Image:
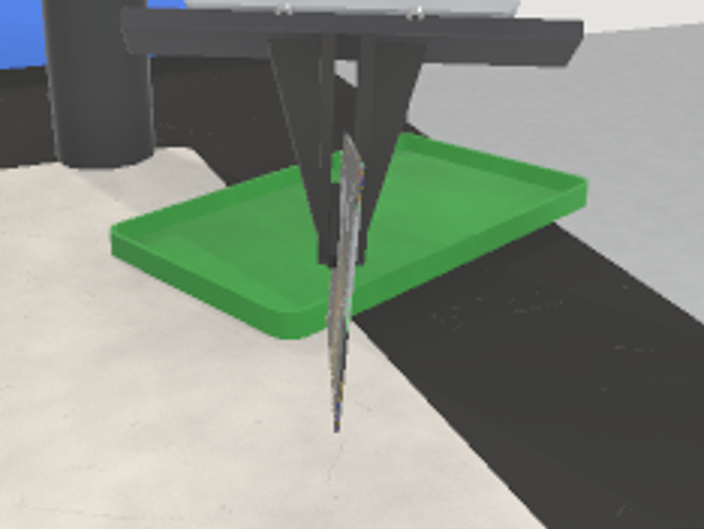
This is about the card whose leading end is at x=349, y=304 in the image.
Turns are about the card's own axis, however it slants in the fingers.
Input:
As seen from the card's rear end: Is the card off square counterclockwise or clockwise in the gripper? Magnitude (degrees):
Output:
counterclockwise, 2°
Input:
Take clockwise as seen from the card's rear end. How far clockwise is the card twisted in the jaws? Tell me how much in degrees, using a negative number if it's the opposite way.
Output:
-2
